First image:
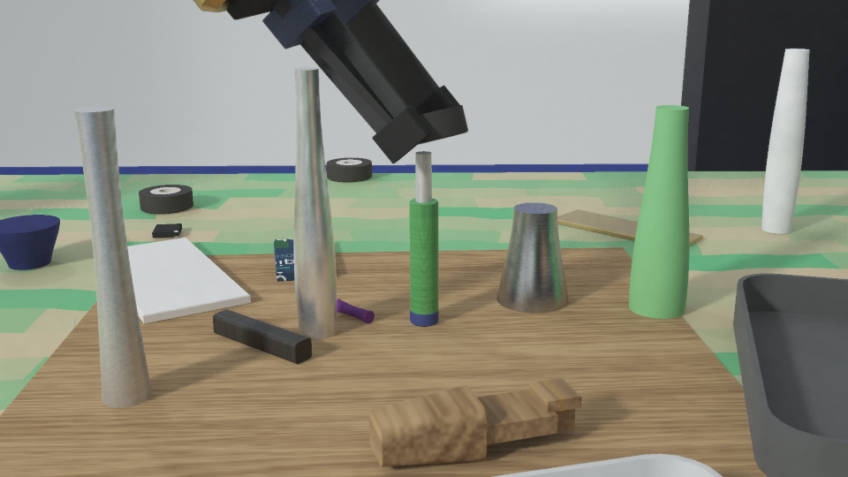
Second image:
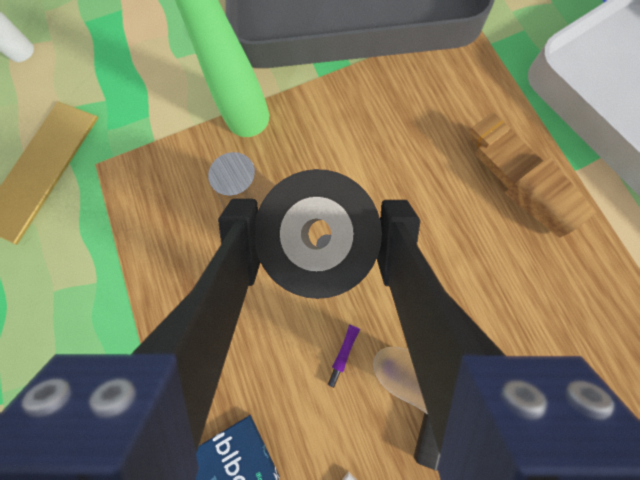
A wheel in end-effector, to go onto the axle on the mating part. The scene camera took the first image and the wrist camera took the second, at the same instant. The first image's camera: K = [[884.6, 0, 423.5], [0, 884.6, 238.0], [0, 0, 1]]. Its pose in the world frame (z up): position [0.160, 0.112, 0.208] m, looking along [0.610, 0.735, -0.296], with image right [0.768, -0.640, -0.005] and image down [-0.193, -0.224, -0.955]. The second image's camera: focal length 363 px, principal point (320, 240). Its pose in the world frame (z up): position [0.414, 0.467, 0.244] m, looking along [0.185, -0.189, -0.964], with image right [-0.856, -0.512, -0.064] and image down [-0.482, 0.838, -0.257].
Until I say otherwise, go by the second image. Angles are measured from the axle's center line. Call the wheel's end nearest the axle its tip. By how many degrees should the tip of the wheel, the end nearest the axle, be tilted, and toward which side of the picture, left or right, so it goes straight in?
5.0° to the left
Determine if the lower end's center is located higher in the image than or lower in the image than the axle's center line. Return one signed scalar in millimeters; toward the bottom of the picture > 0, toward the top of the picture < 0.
-2.5
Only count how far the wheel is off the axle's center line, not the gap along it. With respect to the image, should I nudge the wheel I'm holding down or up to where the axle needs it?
down
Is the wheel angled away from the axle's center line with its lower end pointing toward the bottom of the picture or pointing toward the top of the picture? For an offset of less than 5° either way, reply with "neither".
Up
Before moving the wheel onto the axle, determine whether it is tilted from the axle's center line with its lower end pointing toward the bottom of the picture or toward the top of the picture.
Up
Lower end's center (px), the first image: (429, 141)
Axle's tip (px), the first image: (423, 152)
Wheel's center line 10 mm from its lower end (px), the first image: (424, 121)
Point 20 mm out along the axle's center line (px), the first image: (423, 112)
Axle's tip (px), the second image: (327, 245)
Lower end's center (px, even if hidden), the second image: (322, 234)
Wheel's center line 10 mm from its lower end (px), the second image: (317, 234)
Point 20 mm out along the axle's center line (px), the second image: (324, 229)
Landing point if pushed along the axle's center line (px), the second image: (323, 238)
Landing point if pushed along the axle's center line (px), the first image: (429, 152)
